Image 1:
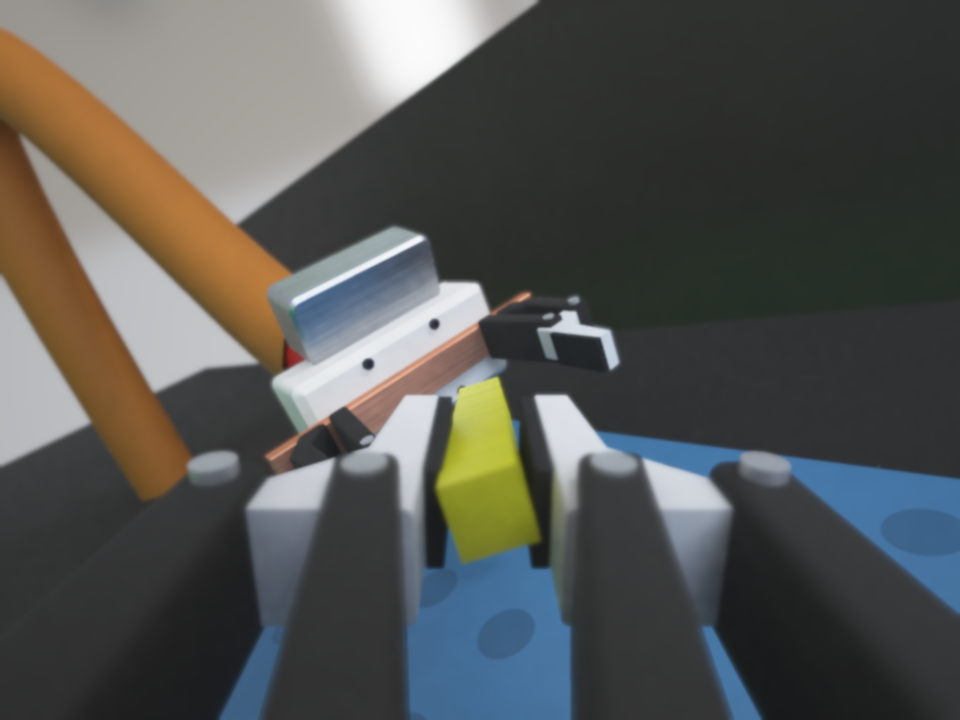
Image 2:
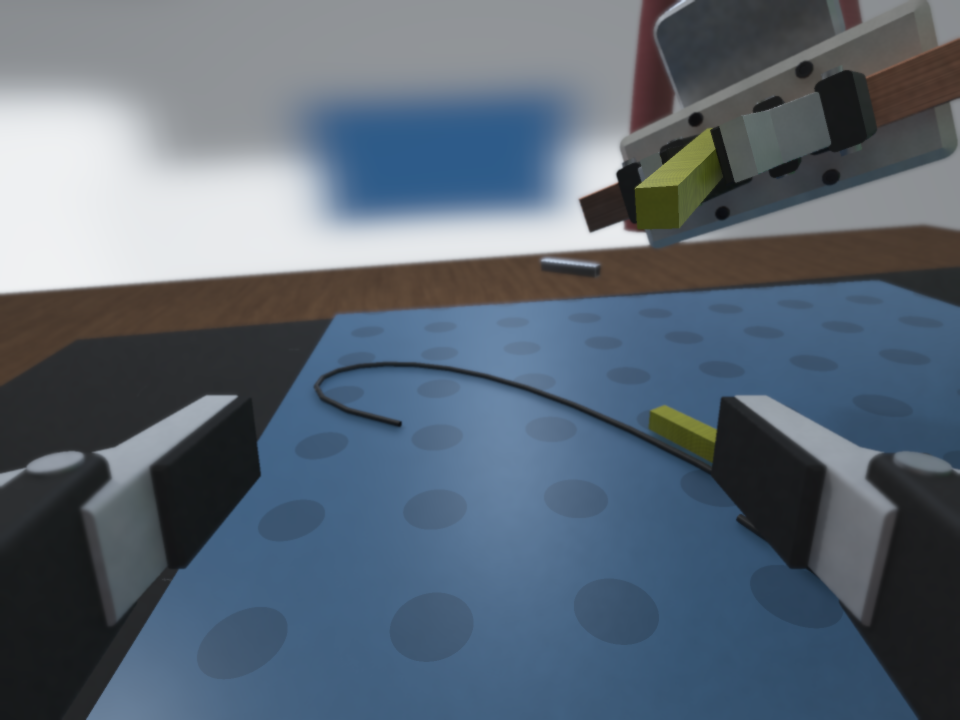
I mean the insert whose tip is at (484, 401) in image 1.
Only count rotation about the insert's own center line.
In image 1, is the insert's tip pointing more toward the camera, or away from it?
Away
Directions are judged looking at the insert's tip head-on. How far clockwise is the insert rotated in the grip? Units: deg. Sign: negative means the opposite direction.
18
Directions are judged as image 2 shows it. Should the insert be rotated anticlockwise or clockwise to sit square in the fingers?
Anticlockwise
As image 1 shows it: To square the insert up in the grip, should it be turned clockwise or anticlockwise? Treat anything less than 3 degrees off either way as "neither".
Clockwise
